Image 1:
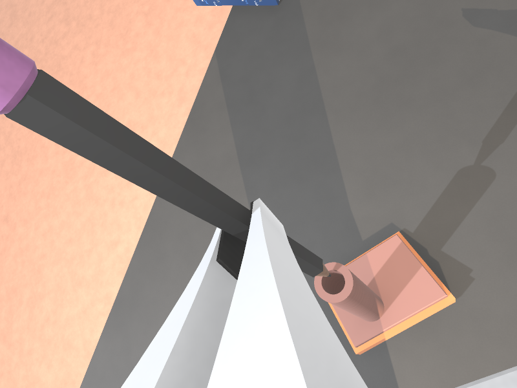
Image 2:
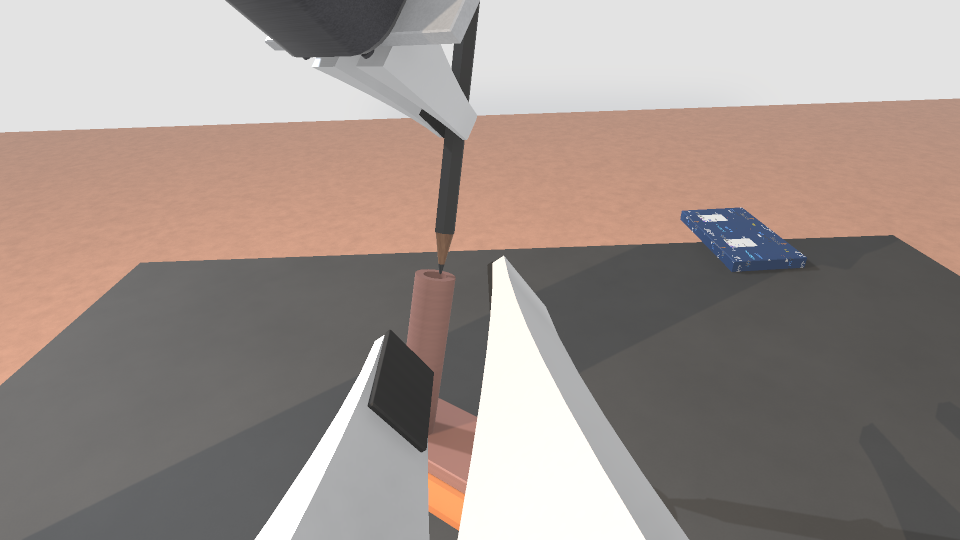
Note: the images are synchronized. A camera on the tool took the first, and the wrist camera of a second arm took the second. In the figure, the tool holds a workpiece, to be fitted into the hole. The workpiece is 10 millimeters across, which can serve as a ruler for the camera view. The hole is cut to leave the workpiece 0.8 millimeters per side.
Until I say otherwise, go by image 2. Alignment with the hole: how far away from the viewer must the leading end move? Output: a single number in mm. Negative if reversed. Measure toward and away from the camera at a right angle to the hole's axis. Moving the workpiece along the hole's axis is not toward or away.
-2.4

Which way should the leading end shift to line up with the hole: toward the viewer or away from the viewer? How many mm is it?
toward, 2.4 mm

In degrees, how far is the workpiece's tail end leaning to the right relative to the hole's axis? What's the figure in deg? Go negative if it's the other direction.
-2

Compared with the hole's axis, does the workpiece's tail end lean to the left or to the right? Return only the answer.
left

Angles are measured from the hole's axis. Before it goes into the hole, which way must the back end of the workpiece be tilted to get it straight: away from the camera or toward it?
The back end must be tilted 2° toward the camera.

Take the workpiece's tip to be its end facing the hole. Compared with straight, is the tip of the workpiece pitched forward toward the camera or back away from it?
The tip is pitched forward toward the camera.

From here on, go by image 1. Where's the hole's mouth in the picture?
(333, 281)

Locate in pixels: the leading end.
(330, 275)

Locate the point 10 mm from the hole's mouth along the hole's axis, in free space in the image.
(326, 277)

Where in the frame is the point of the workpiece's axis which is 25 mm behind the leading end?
(308, 263)

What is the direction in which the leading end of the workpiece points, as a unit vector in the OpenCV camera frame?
[0.53, 0.41, 0.74]

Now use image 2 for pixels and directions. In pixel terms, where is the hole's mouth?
(435, 275)

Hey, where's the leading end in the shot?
(440, 274)

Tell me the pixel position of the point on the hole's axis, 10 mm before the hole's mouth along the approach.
(438, 254)

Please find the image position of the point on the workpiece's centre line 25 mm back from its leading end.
(445, 222)

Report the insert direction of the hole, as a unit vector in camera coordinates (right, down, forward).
[-0.15, 0.95, 0.26]

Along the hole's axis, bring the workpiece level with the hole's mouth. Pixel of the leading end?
(440, 274)

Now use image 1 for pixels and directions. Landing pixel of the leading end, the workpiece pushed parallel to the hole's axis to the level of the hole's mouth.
(330, 275)
